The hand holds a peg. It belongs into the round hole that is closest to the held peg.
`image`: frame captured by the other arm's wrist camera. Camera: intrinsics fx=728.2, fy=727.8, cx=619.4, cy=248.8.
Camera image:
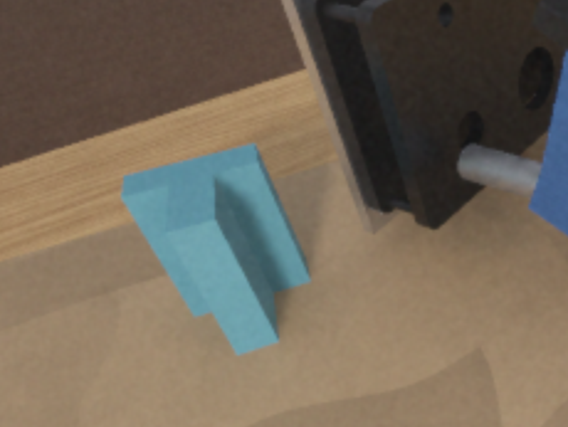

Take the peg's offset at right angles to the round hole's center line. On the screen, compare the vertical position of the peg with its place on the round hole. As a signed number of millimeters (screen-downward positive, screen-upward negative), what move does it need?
-11.4 mm

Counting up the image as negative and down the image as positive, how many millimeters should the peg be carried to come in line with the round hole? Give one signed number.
-11.4 mm

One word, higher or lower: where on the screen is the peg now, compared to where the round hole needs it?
lower

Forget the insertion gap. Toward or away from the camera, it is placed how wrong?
Too much toward the camera

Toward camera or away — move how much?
8.5 mm away from the camera.

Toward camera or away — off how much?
8.5 mm toward the camera.
